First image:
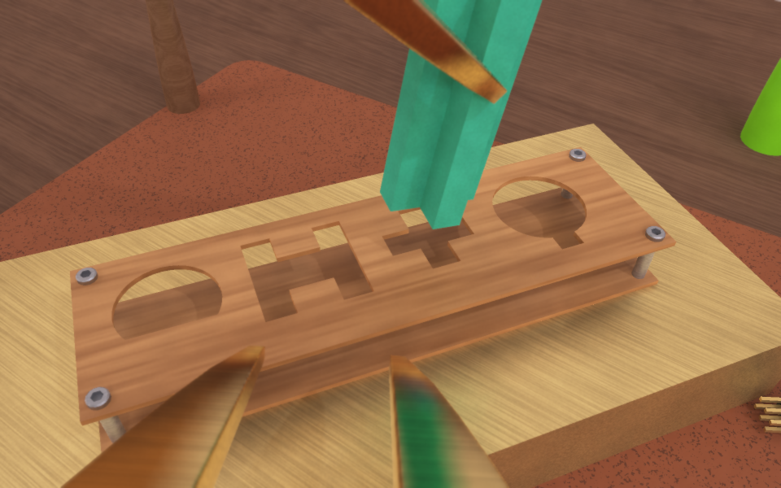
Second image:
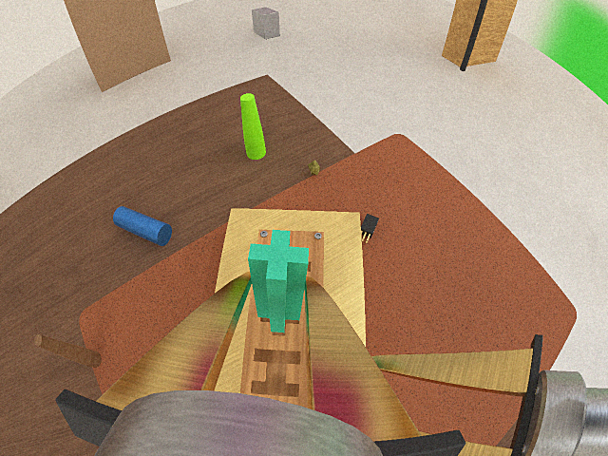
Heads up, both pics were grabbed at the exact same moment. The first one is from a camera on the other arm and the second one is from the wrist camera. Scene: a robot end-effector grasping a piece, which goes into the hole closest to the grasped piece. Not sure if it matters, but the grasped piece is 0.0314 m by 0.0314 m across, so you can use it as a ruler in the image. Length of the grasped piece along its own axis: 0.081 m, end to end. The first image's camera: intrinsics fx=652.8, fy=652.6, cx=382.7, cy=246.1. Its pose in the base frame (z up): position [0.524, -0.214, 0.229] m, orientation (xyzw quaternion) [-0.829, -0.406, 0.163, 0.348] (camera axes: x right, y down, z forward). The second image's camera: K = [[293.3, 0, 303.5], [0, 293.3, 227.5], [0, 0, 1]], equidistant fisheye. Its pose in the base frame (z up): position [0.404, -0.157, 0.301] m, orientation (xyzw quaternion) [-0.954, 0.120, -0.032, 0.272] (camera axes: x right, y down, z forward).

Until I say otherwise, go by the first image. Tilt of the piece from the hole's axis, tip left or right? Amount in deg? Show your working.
Tip at x=427, y=195
50 mm back along its center line: x=462, y=66
If it were straight, that would be at x=437, y=63
The difference has a component of 25.8 px right
At about 3.48 px/mm, that's 25.8 / 3.48 = 7.4 mm
Its top leans asin(7.4 / 50) = 9° that way, so its tip points left
Answer: 9 degrees left

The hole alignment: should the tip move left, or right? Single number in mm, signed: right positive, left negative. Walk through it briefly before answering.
Tip at x=427, y=195, hole at x=428, y=235
Gap along the axis ≈ 20.5 mm
Pushed straight in, it lands at x=423, y=238
Its miss has a component of 4.1 px left
Scale that way ≈ 2.74 px/mm
Offset = 4.1 / 2.74 = 1.5 mm
Answer: 1.5

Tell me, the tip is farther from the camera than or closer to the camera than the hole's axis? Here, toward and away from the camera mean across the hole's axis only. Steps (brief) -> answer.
The first image: tip at x=427, y=195, hole at x=428, y=235
The second image: tip at x=279, y=312, hole at x=279, y=316
Let g be the gap along the axis, d the offset away from the first image's camera, and s the offset to the right in the first image
s ≈ -1.5 mm
In the first image it looks 13.4 mm out along the axis: 0.72 g + 0.69 d = 13.4
In the second image it looks 0.3 mm across the axis (right is positive): -0.67 d + 0.75 s = 0.3
Solving: g = 20.6 mm, d = -2.1 mm
Answer: Closer

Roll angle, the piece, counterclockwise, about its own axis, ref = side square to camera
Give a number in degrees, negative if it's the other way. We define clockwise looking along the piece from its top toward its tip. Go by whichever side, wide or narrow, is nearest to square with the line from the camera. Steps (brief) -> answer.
Across its tip, its midline runs from x=384, y=201 to x=467, y=190
Square to the camera, that would run from x=382, y=183 to x=471, y=207
So it's rolled about 34° counterclockwise
Answer: 34
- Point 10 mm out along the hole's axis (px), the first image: x=429, y=214
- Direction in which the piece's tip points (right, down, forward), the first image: [-0.16, 0.69, 0.70]
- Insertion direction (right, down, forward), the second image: [0.00, 0.53, 0.85]
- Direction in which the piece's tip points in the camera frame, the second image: [-0.07, 0.63, 0.77]
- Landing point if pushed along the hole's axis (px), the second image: x=281, y=319

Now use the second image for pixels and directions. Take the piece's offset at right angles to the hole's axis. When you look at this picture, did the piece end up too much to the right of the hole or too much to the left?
right

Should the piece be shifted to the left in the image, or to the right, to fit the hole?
It should be shifted to the left.
